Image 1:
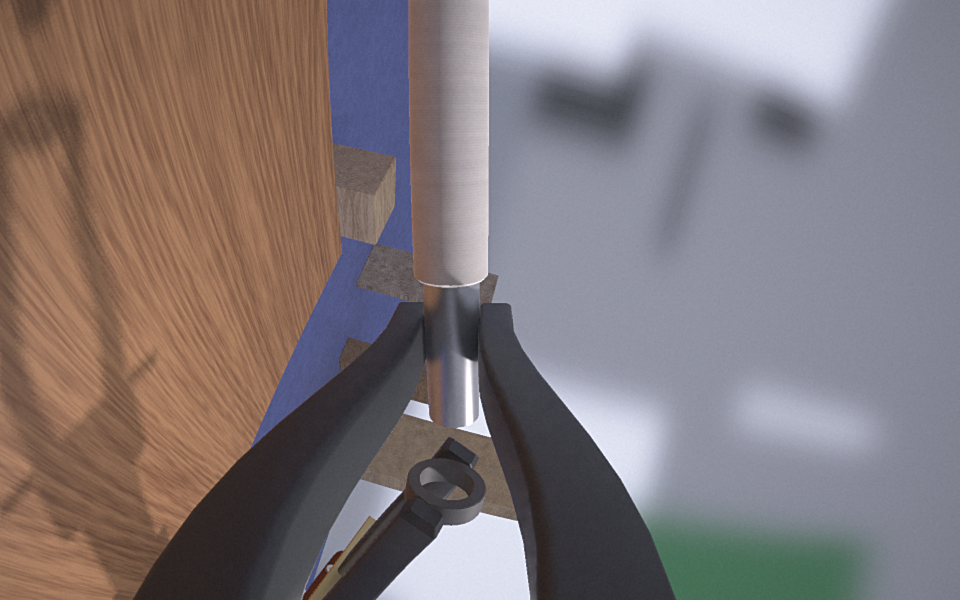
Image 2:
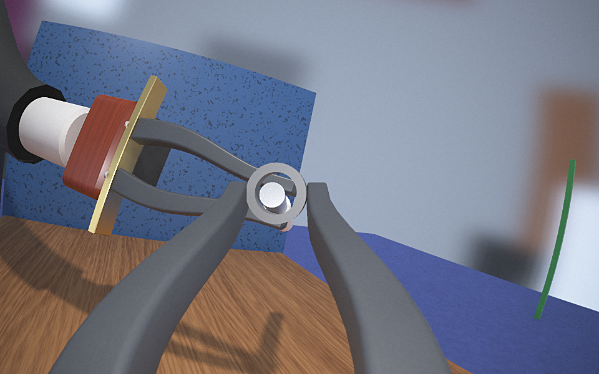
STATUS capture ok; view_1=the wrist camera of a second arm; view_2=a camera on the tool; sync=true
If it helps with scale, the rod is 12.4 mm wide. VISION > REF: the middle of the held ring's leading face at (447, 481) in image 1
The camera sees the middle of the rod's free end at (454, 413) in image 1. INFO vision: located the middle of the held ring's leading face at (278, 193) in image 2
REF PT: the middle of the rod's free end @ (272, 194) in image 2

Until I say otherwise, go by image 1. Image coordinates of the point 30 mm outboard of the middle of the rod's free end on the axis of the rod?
(456, 500)
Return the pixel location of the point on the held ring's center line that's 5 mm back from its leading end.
(444, 494)
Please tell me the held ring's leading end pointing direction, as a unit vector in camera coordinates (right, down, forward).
[0.21, -0.93, -0.31]
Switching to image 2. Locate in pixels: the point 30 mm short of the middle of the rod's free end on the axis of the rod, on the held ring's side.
(266, 180)
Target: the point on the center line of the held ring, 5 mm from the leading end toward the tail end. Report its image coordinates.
(276, 193)
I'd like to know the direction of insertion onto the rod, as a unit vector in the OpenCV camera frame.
[-0.01, 0.21, 0.98]
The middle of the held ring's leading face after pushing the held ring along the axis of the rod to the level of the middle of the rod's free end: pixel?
(282, 204)
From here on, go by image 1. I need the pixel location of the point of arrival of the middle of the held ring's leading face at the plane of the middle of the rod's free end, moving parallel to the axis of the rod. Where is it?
(443, 400)
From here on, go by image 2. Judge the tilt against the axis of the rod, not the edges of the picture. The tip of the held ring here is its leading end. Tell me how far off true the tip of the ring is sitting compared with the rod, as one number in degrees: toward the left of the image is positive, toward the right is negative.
-6°
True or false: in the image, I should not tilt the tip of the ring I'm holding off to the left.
False
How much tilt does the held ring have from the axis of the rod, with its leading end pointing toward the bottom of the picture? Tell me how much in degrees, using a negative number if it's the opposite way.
-10
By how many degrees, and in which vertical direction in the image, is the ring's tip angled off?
10° up
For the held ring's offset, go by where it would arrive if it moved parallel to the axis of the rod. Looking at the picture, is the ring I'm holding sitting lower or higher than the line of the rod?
lower
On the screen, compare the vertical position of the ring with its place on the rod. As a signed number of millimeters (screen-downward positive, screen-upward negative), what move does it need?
-4.7 mm
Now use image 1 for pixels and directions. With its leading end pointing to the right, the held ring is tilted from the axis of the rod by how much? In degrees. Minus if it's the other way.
12
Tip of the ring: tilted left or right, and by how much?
Right by 12°
